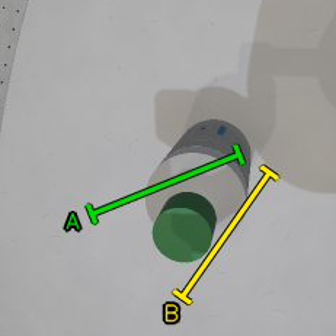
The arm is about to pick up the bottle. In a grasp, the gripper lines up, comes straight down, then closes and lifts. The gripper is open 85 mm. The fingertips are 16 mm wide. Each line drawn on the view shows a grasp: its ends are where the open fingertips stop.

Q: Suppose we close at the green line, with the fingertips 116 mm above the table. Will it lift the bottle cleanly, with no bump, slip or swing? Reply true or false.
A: false
